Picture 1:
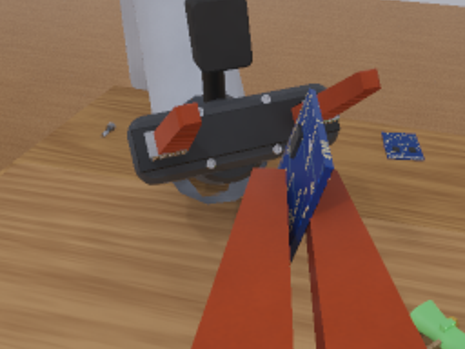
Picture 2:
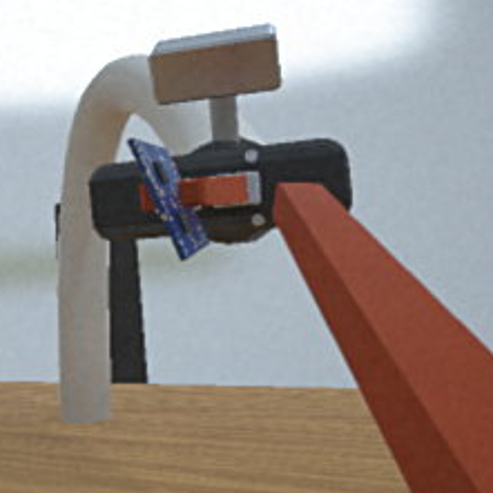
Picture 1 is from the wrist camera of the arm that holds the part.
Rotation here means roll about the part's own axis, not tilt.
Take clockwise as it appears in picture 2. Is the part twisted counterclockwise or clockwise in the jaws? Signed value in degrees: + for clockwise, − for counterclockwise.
-19

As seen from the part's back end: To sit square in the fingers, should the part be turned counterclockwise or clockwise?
counterclockwise

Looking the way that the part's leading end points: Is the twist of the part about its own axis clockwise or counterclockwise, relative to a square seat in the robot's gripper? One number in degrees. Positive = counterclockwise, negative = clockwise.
-19

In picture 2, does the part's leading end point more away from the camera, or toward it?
toward
